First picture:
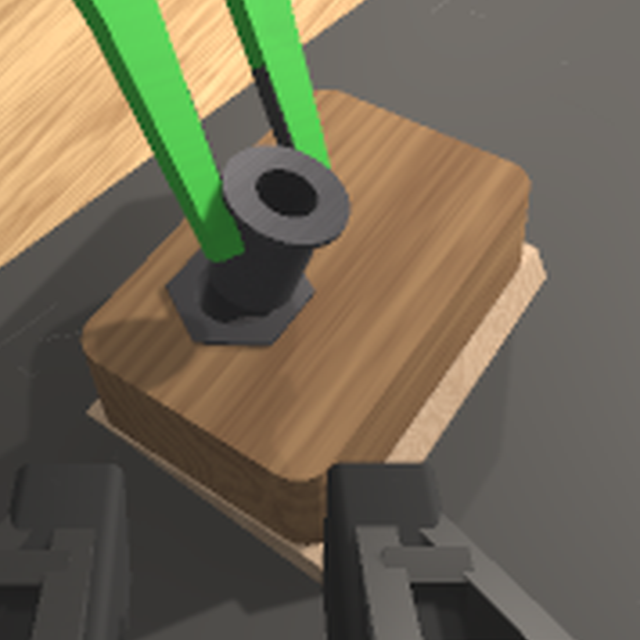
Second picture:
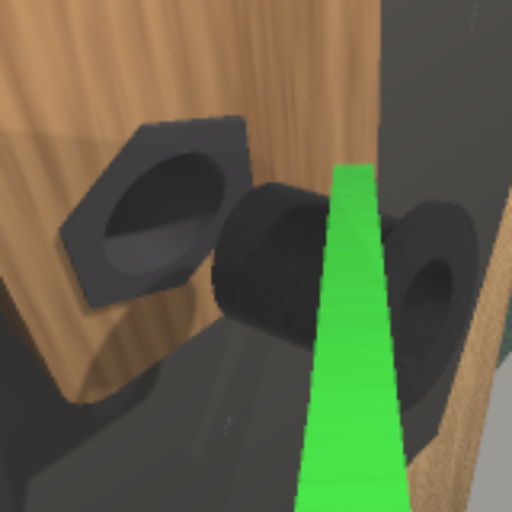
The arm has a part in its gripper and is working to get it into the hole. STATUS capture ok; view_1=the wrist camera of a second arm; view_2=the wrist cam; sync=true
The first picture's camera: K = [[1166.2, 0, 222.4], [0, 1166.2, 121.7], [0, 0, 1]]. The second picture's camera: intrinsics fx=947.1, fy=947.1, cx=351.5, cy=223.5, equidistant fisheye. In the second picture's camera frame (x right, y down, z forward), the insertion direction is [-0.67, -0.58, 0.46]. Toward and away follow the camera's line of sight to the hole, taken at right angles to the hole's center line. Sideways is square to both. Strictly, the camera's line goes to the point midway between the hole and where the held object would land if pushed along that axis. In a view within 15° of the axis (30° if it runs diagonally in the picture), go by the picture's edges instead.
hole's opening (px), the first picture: (239, 287)
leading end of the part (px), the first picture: (251, 273)
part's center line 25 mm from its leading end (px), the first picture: (282, 203)
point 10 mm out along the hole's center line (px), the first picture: (235, 262)
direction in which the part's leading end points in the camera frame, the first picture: [-0.26, 0.72, 0.65]
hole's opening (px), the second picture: (166, 215)
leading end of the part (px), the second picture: (261, 253)
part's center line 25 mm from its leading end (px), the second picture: (404, 302)
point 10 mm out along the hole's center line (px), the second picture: (205, 254)
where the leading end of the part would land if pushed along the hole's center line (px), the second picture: (206, 201)
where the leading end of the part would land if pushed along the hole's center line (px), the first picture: (256, 308)

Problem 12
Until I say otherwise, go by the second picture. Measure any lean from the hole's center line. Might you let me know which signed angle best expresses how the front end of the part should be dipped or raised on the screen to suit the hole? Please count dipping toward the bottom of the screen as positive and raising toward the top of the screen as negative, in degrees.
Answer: -19°

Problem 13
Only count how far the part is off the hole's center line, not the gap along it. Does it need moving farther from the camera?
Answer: No.

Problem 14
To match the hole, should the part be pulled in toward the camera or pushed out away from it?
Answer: Pulled in

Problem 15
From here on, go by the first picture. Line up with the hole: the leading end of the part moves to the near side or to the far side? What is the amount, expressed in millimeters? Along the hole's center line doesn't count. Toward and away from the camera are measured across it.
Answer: far side, 7.0 mm

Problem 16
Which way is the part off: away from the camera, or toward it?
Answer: toward

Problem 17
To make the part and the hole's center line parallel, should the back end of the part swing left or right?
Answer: left

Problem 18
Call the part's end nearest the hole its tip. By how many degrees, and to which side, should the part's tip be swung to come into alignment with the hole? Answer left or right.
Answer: 21 degrees, right
